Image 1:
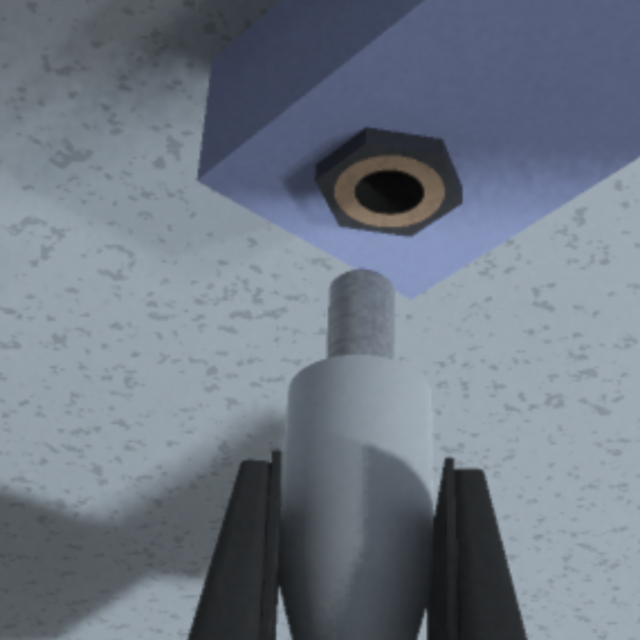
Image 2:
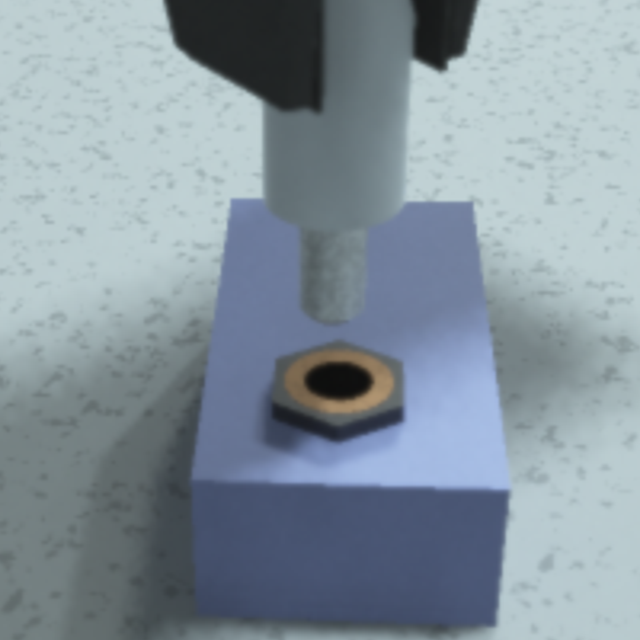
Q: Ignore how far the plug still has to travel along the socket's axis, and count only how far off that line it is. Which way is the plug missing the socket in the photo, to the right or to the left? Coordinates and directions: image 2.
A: It's missing it to the left.

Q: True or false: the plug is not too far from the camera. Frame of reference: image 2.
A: True

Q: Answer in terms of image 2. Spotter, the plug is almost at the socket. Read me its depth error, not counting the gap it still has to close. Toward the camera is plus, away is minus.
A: +3 mm

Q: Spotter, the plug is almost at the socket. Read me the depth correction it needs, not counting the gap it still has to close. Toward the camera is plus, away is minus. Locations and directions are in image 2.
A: -3 mm
